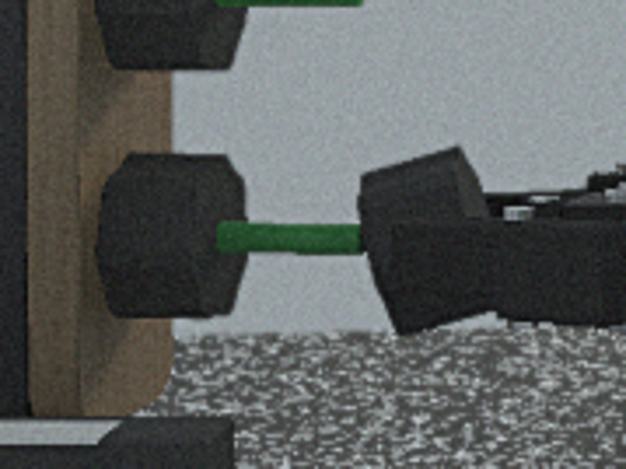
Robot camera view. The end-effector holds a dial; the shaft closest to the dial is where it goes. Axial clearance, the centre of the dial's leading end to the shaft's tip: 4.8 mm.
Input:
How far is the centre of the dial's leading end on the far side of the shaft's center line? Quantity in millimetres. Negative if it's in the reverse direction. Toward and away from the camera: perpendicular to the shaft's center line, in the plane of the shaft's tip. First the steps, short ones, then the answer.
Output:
Leading end at (383, 257), shaft at (362, 240)
Gap along the axis ≈ 4.8 mm
Pushed straight on, it lands at (355, 256)
Its miss has a component of 6.8 px toward the camera
Scale that way ≈ 1.85 px/mm
Offset = 6.8 / 1.85 = 3.7 mm
=> -3.7
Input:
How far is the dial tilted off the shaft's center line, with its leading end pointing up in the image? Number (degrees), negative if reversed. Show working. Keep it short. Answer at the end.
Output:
Leading end at (383, 257)
10 mm back along its center line: (443, 239)
If it were straight, that would be at (443, 258)
The difference has a component of 18.1 px up in the image
At about 6.33 px/mm, that's 18.1 / 6.33 = 2.9 mm
Its tail end leans asin(2.9 / 10) = 17° that way, so its leading end points down in the image
=> -17
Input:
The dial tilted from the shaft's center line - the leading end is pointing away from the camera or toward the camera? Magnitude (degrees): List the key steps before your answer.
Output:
If it were straight, the dial would be seen about 73° from end-on
It's seen about 79° from end-on
Its tail end leans 79 - 73 = 6° away from the camera, so its leading end points toward the camera
=> Toward, 6 degrees
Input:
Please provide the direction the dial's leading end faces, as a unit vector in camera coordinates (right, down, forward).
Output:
[-0.96, 0.29, 0.06]
